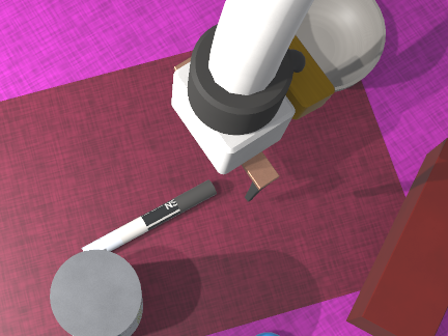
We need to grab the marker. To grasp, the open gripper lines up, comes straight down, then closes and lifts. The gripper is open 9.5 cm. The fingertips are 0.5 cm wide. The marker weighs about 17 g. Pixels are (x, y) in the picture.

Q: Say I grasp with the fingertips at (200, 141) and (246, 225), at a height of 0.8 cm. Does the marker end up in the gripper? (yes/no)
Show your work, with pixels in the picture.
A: Way in: clear.
Between the pads: nothing. They close 0.8 cm to the side of it.
Answer: no
